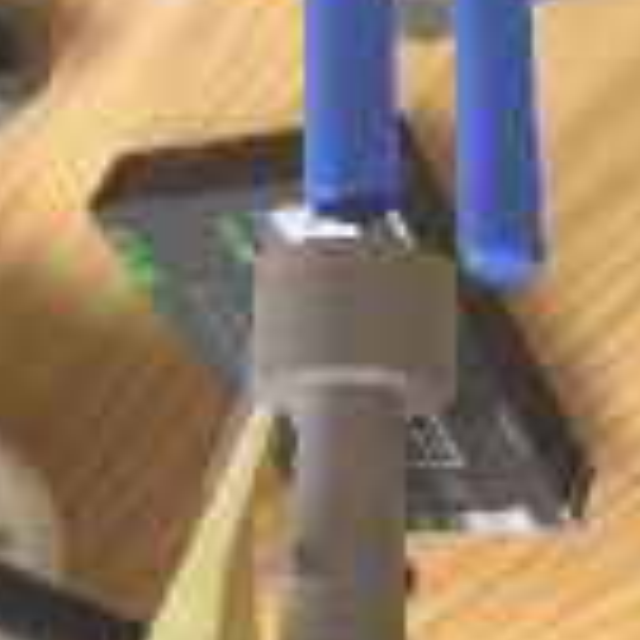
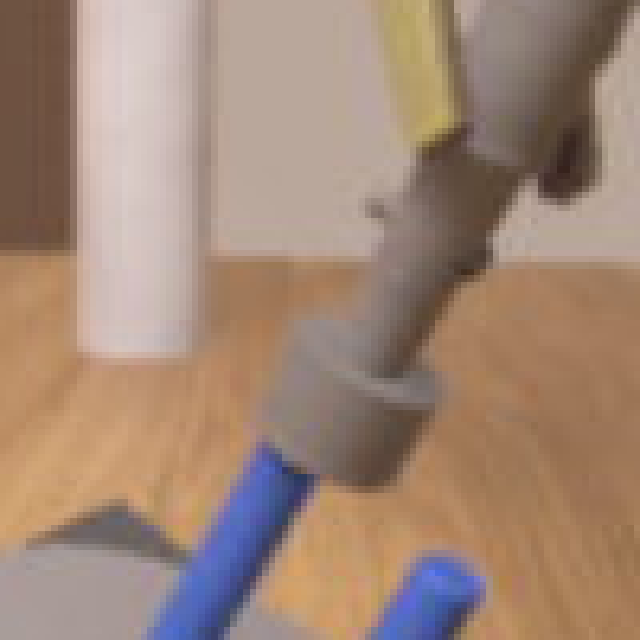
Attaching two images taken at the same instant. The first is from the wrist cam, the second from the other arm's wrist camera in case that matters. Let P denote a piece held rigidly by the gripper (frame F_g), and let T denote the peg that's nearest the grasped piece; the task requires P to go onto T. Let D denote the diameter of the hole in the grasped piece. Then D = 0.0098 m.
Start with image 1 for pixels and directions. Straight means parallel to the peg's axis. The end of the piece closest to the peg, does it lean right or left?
It leans right.

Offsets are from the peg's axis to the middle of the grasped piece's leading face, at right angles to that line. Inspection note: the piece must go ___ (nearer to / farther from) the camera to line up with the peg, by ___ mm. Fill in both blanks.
Nearer to, 3.8 mm

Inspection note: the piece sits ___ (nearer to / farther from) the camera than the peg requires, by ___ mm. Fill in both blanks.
Farther from, 3.8 mm
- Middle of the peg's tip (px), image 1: [352, 209]
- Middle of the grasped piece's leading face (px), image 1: [357, 268]
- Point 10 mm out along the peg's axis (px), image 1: [354, 308]
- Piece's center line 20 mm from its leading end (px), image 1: [349, 470]
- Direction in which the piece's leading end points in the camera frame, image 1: [-0.01, -0.95, 0.32]
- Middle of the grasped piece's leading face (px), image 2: [323, 443]
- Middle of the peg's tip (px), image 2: [292, 454]
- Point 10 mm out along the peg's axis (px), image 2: [331, 390]
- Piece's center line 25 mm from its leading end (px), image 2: [416, 270]
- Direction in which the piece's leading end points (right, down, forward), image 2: [-0.38, 0.83, 0.41]
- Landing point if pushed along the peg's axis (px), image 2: [305, 473]
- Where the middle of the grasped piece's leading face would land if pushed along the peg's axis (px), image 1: [356, 223]

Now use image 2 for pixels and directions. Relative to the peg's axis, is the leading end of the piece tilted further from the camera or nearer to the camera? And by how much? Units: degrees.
2° further

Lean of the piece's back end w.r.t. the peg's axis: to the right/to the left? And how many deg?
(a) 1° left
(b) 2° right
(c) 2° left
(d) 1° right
c
